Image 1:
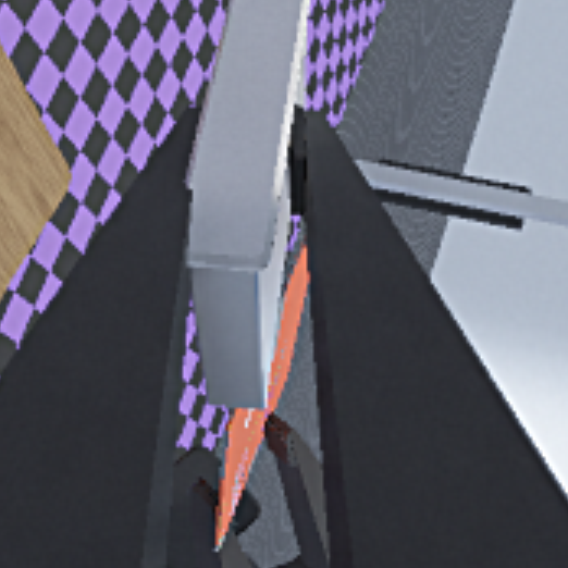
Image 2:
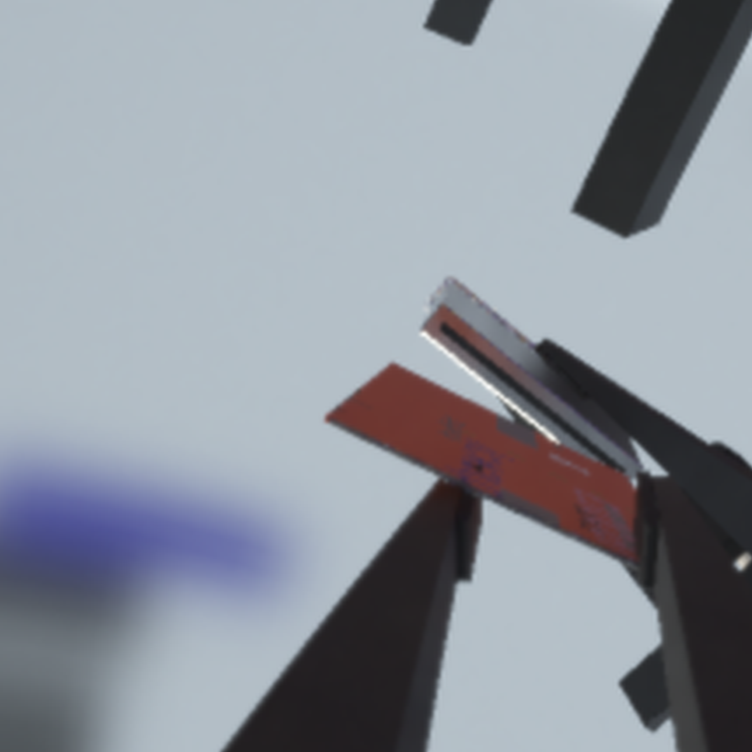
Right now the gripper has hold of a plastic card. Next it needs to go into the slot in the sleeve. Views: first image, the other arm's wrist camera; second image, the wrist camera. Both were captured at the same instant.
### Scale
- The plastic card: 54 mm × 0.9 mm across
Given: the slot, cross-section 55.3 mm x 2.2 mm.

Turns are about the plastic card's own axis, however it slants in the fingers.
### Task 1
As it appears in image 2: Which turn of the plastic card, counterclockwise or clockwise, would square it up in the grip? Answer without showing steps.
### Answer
Counterclockwise

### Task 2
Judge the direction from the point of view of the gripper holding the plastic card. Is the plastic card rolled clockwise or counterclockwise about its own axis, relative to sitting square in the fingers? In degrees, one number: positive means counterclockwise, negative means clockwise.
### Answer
-24

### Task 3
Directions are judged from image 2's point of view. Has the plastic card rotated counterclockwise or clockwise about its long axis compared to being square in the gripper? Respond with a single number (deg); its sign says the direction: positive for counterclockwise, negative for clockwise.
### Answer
-24

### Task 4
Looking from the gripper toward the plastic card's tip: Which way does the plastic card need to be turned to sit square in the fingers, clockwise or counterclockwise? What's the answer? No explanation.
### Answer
Counterclockwise
